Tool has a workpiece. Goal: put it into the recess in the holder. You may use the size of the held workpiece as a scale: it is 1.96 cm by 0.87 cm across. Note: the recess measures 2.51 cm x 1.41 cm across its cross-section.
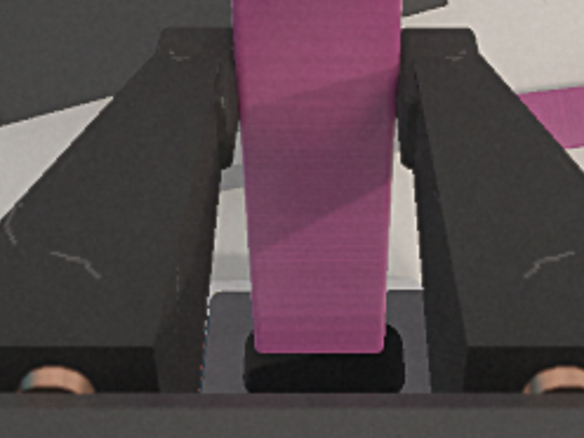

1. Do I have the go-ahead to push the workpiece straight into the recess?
Yes. It's lined up and straight, so push it straight in.
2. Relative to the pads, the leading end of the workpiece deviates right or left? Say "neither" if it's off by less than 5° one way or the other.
neither
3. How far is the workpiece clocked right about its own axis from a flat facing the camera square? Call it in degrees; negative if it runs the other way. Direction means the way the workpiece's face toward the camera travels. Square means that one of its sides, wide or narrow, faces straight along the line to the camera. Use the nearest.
-0.7
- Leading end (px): [319, 329]
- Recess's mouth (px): [324, 359]
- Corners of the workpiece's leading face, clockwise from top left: [257, 306], [381, 306], [384, 354], [253, 354]
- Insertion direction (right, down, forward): [0.00, 0.83, 0.56]
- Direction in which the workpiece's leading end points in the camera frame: [0.00, 0.83, 0.56]
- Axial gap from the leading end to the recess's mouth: 6 mm
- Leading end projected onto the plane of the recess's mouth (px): [319, 353]
